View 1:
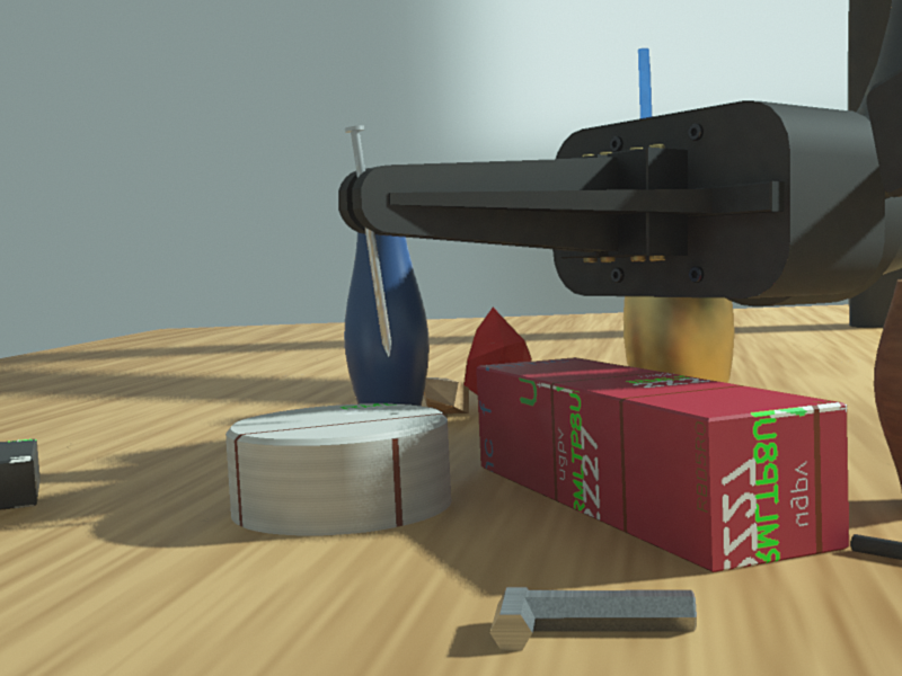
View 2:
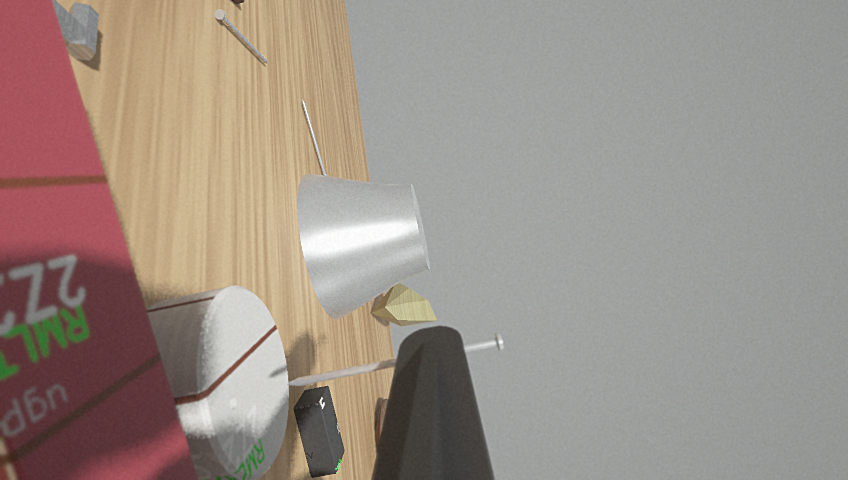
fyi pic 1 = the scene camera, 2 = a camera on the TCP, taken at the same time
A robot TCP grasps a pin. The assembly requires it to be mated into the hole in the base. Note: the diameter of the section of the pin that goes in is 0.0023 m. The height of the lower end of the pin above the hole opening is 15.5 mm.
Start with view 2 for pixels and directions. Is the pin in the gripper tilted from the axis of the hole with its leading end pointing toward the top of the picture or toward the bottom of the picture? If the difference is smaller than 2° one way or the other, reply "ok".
ok

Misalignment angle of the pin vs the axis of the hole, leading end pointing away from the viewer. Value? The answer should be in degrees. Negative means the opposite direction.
-6
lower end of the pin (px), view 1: (388, 356)
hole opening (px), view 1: (392, 413)
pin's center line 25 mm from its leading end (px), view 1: (374, 261)
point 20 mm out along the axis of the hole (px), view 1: (388, 338)
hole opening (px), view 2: (233, 402)
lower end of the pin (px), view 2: (287, 384)
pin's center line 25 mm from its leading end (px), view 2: (377, 366)
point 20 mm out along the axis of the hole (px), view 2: (303, 389)
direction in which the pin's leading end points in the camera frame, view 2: [-0.98, 0.19, -0.03]
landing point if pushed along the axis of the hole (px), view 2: (232, 394)
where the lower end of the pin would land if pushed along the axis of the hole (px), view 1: (392, 415)
